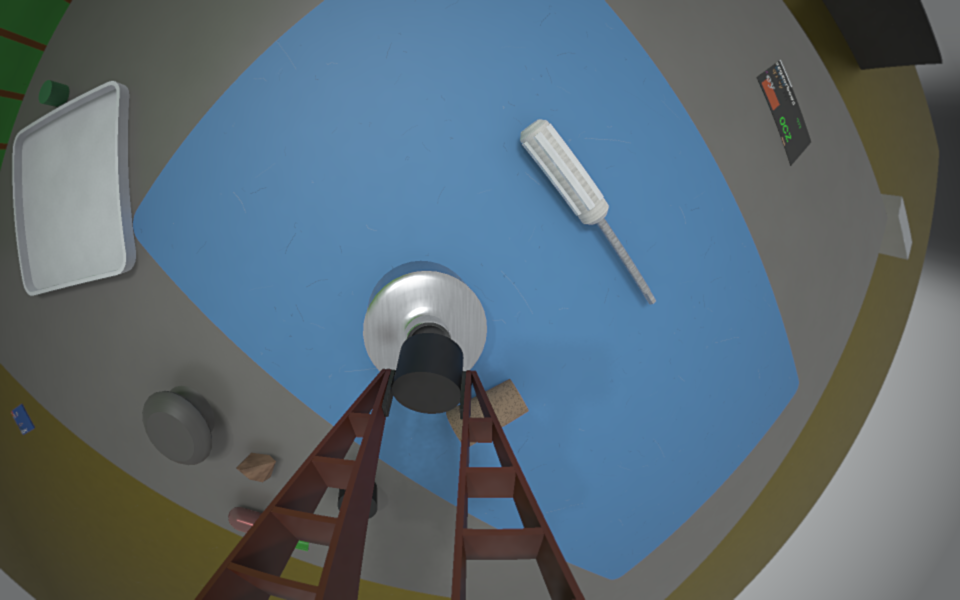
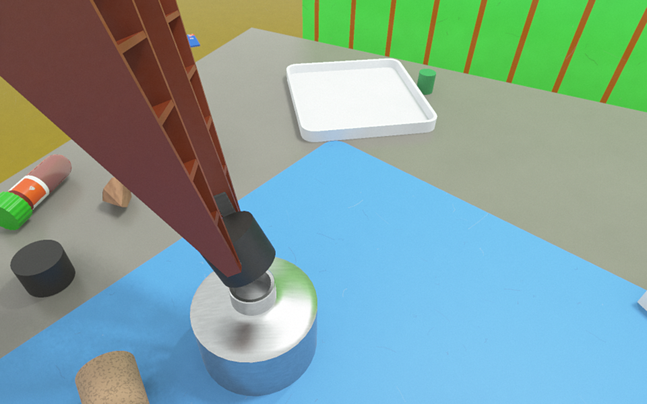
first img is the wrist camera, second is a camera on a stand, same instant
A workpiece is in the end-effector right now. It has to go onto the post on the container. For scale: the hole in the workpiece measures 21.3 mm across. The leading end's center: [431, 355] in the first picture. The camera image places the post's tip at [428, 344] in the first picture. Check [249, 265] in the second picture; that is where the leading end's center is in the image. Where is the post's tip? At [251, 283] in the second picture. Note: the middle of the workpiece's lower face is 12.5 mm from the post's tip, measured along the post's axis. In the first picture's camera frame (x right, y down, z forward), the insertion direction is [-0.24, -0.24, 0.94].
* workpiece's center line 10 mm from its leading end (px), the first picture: [429, 374]
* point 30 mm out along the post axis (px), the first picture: [436, 373]
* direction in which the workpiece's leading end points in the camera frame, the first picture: [0.00, -0.63, 0.78]
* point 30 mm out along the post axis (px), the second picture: [245, 237]
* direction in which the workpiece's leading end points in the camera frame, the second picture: [0.42, 0.77, 0.48]
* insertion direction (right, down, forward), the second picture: [-0.02, 0.74, 0.67]
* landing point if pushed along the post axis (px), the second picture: [251, 283]
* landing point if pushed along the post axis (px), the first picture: [428, 344]

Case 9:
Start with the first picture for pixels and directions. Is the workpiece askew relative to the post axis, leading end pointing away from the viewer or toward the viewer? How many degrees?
toward, 22°

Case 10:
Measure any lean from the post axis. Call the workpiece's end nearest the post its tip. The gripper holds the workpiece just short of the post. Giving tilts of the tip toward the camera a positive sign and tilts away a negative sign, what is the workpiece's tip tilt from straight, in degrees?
+22°

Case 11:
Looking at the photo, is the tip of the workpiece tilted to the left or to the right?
To the right.

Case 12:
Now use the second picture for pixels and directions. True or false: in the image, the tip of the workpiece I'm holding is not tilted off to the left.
True

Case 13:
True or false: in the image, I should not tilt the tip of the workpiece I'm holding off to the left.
False
